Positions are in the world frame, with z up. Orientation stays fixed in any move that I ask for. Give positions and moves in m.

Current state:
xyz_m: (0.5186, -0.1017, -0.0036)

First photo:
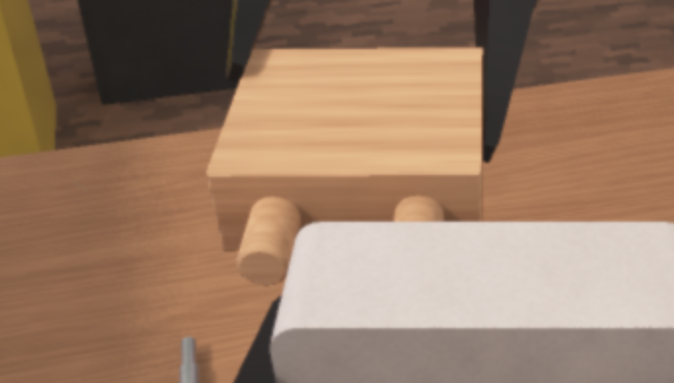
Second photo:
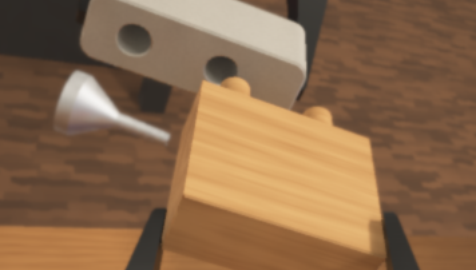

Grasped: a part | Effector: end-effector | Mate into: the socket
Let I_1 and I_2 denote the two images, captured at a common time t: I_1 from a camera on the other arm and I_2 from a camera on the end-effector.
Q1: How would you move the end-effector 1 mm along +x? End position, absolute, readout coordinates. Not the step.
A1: (0.5196, -0.1017, -0.0036)
